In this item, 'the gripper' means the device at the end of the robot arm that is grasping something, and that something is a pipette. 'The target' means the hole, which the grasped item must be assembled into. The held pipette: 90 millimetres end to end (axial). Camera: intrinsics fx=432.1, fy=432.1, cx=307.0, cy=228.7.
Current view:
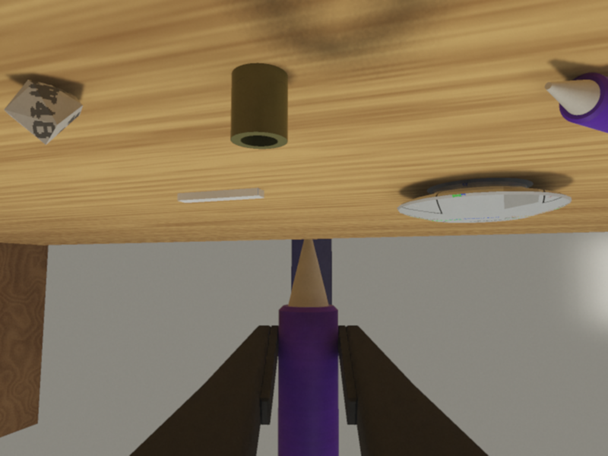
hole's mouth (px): (259, 141)
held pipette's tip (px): (308, 239)
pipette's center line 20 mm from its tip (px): (308, 322)
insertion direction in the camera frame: [0.00, -1.00, 0.10]
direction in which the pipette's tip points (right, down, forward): [0.00, -1.00, 0.10]
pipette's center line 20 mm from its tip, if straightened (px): (308, 322)
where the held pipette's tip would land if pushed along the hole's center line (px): (308, 122)
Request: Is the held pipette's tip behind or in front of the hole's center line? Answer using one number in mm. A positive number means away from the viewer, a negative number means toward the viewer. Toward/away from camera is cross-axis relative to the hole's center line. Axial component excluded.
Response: -16.7
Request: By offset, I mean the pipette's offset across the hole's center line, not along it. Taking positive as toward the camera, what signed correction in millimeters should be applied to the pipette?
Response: -16.7 mm
